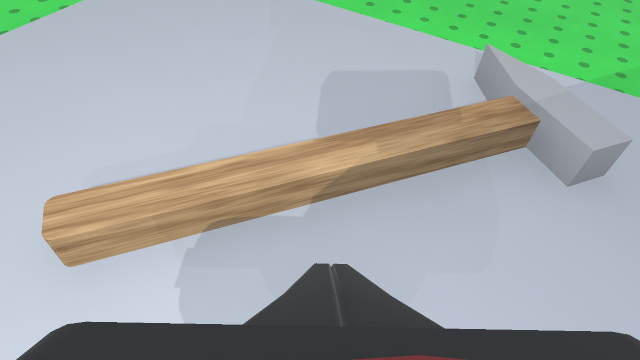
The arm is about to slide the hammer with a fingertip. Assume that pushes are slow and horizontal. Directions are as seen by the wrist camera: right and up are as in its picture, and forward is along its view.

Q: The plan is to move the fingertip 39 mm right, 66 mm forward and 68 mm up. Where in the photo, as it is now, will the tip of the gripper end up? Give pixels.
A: (402, 112)

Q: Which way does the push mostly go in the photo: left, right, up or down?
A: up

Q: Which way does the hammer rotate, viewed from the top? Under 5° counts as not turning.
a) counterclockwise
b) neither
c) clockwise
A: c
